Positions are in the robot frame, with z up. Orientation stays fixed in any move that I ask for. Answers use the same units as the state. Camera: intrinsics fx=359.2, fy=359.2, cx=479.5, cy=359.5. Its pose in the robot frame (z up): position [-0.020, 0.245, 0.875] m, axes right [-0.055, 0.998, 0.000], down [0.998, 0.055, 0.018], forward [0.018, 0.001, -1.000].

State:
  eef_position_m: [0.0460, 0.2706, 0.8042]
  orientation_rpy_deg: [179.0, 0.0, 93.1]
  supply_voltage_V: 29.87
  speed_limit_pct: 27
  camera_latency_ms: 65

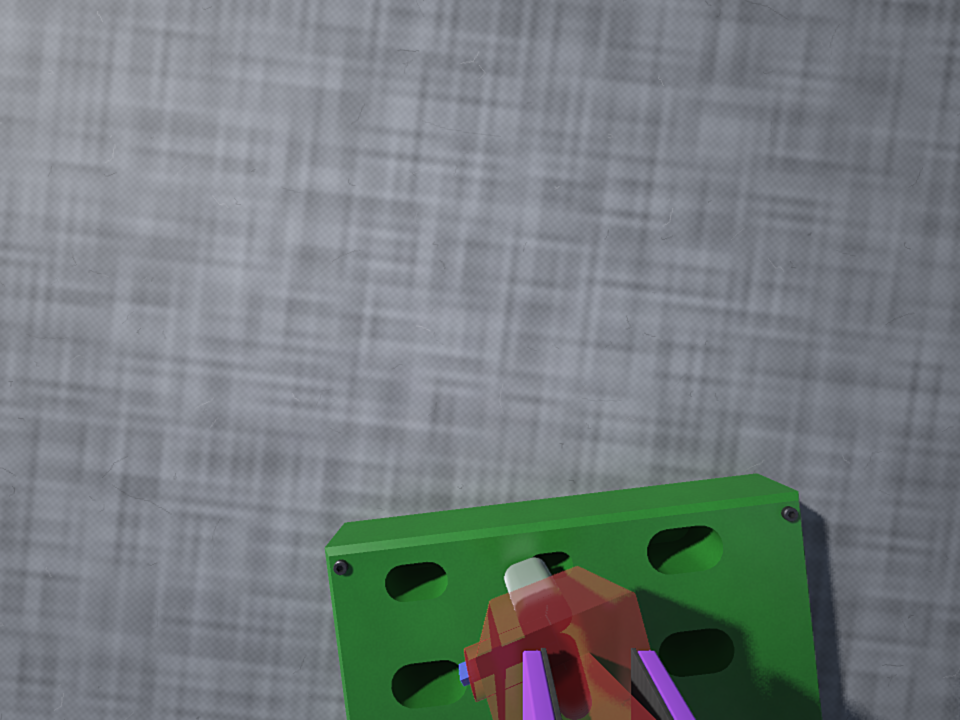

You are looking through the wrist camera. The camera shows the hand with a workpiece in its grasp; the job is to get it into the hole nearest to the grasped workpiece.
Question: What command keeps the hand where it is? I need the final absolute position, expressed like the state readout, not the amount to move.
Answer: [0.0460, 0.2706, 0.8042]
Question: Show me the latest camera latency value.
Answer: 65 ms
